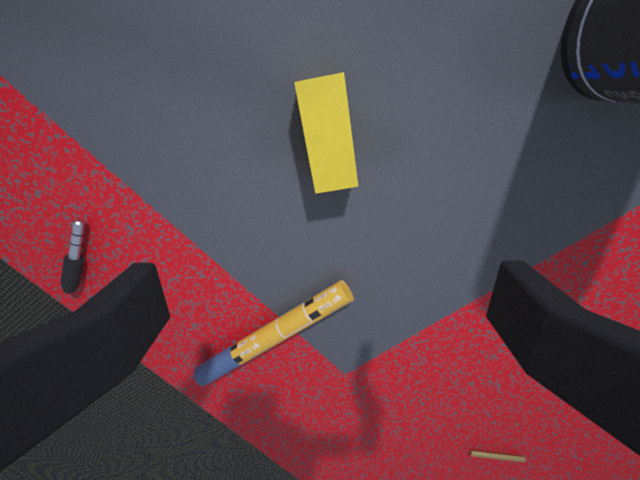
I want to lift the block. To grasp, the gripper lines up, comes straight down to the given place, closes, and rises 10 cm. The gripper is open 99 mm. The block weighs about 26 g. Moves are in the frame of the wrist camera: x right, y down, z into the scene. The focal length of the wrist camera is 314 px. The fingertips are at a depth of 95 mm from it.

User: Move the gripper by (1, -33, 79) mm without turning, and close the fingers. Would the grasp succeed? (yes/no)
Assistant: no

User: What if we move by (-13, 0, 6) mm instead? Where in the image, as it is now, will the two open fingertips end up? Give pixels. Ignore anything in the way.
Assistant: (131, 289) and (440, 287)

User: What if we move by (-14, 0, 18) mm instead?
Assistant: (147, 284) and (424, 282)

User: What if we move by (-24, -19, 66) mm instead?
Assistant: (180, 234) and (373, 232)

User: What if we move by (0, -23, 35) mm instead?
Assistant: (205, 222) and (445, 220)

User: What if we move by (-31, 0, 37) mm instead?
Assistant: (134, 277) and (369, 276)

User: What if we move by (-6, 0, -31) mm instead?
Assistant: (57, 317) and (545, 316)

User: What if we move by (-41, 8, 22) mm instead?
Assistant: (83, 303) and (349, 302)

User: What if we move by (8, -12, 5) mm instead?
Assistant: (195, 253) and (508, 251)
